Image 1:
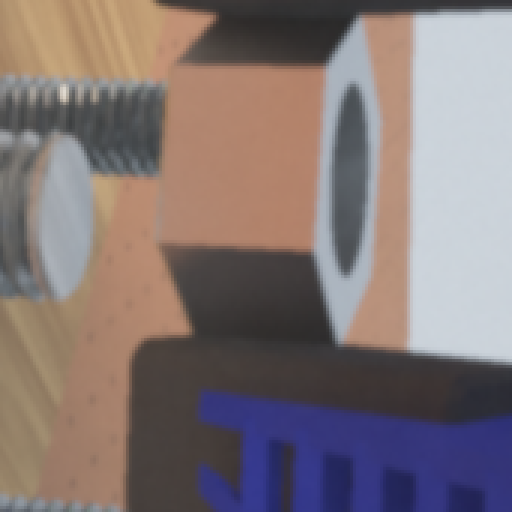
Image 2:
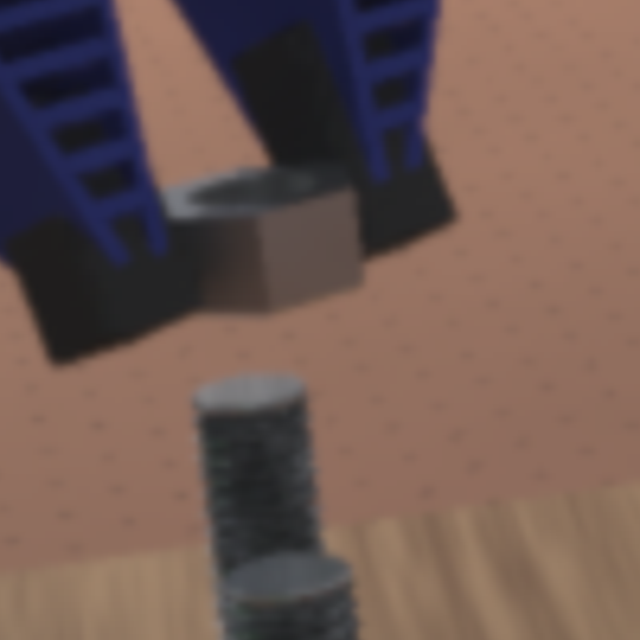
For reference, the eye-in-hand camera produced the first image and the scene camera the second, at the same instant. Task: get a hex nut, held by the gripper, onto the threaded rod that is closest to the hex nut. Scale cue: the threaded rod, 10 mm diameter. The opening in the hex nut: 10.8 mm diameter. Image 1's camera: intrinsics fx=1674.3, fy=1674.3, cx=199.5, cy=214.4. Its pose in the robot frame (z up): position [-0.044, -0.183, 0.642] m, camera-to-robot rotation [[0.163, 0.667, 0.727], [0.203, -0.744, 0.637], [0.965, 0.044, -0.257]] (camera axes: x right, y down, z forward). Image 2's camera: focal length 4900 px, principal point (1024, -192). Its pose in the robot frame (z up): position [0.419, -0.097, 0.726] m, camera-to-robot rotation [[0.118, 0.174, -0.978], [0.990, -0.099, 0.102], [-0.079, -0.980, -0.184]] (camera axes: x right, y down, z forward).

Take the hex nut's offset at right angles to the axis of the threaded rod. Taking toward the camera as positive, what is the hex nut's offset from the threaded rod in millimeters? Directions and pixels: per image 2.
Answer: -1.8 mm
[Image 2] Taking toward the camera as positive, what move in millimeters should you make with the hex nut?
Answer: 1.8 mm
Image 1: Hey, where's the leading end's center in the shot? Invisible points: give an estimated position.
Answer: (201, 174)
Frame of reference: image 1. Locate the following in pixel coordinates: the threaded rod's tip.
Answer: (68, 218)
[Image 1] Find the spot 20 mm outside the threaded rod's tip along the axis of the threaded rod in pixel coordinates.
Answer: (416, 234)
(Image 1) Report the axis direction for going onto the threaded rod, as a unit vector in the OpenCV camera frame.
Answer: [-0.97, -0.04, 0.26]
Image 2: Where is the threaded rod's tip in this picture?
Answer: (248, 389)
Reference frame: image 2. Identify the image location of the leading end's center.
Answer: (264, 289)
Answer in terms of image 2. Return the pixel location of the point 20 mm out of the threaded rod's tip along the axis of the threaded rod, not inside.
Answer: (222, 155)
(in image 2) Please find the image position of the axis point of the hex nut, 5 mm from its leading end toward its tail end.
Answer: (257, 230)
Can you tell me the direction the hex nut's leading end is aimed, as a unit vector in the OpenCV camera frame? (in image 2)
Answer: [0.10, 0.98, 0.17]
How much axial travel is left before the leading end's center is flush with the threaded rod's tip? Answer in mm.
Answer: 7.8 mm
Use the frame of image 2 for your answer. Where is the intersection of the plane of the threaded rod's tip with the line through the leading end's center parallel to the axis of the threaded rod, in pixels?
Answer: (274, 380)
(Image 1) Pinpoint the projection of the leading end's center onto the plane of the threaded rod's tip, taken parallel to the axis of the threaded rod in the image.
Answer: (69, 169)
